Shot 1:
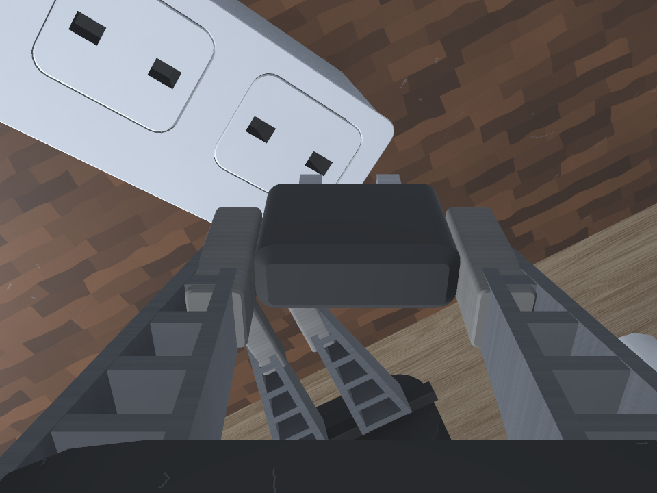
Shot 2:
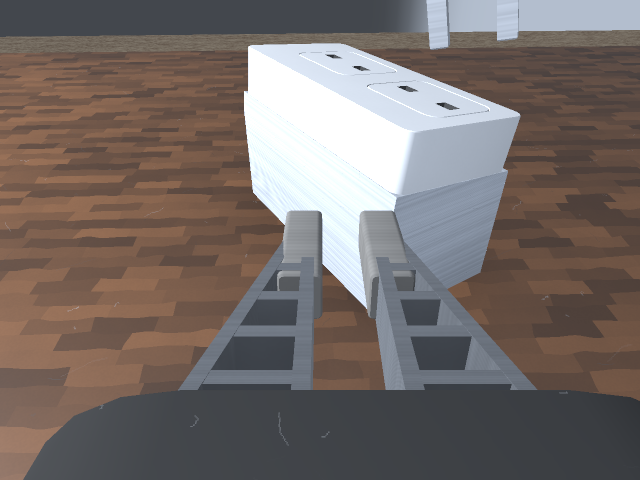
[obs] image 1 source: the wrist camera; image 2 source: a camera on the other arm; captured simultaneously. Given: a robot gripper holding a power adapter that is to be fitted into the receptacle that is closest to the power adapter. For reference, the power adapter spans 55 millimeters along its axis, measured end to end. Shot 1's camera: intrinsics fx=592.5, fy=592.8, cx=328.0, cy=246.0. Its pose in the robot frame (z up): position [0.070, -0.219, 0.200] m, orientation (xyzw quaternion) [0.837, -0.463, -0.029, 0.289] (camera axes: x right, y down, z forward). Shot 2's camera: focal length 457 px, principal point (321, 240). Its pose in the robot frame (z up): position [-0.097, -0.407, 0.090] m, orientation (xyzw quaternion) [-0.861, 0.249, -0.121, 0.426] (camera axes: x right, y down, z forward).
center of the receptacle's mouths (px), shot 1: (290, 147)
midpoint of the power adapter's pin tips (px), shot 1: (349, 179)
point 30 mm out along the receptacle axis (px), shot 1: (316, 178)
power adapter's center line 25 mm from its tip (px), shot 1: (352, 219)
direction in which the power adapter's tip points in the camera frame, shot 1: [0.00, -0.50, 0.87]
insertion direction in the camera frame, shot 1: [-0.28, -0.42, 0.86]
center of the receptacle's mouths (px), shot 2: (426, 97)
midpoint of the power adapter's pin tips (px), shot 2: (472, 43)
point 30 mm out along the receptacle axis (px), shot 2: (446, 10)
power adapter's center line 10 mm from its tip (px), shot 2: (472, 11)
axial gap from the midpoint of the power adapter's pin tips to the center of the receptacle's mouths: 21.7 mm
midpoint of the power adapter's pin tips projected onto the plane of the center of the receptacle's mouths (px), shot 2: (456, 106)
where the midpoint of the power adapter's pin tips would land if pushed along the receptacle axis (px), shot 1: (327, 158)
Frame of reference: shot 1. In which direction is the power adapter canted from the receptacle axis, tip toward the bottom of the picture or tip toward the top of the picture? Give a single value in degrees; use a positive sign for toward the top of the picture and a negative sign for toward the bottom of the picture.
4
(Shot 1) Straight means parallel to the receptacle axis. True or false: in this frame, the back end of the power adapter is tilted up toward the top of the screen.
False
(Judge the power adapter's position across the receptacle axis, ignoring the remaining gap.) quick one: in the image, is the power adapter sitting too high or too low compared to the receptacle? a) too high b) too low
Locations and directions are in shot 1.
b
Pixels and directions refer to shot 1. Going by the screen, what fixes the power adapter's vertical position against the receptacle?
Bring it higher
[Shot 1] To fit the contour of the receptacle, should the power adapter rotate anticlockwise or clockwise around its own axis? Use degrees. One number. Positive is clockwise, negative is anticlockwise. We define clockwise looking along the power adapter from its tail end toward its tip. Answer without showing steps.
35
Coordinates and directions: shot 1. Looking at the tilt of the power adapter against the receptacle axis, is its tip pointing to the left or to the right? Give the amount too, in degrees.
16° right
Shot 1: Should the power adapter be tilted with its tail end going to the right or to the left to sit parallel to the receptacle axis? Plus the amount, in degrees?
16° right
